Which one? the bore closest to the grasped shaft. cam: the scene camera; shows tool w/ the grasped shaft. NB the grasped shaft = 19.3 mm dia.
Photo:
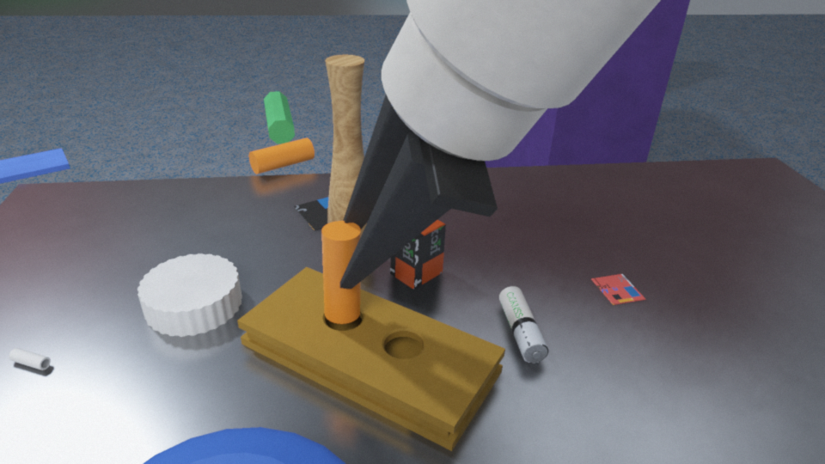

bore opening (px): (343, 316)
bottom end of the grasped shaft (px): (342, 312)
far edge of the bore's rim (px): (343, 304)
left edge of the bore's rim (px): (324, 317)
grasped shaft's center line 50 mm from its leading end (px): (341, 233)
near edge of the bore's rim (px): (344, 329)
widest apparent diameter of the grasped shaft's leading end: 36 px
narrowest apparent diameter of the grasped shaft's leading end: 22 px
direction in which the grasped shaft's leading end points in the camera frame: [-0.05, 0.86, 0.52]
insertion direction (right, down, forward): [-0.03, 0.84, 0.55]
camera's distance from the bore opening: 32.6 cm
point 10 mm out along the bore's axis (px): (343, 302)
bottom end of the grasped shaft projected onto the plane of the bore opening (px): (342, 316)
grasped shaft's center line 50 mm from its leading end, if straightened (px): (338, 235)

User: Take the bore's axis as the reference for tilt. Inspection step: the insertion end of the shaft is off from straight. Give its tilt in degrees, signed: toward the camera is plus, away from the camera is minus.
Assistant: 2°

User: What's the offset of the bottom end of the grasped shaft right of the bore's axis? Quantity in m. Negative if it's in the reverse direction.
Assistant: -0.001

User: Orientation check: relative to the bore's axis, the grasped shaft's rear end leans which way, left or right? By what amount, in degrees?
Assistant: right, 2 degrees

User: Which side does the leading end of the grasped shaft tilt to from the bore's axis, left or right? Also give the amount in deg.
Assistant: left, 2 degrees
